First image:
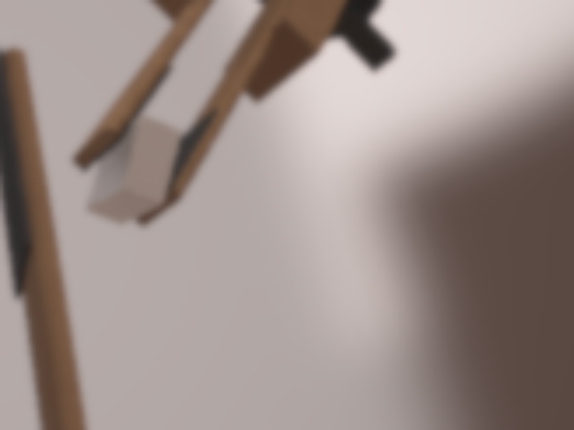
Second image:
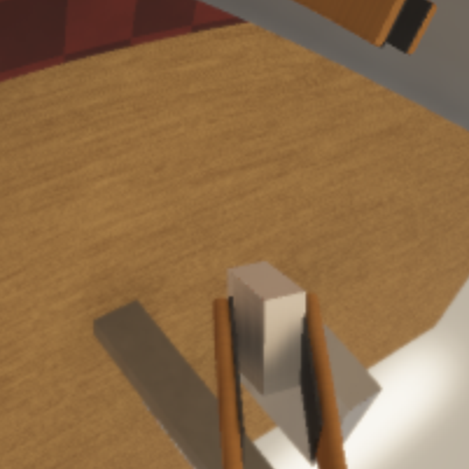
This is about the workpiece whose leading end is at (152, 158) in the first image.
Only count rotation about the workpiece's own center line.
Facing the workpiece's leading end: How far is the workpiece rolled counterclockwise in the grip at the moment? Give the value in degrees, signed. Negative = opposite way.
22.9
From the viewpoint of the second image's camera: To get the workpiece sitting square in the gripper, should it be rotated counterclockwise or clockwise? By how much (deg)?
22.9 degrees clockwise
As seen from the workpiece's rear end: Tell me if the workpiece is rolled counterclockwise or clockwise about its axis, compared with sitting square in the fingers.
Clockwise
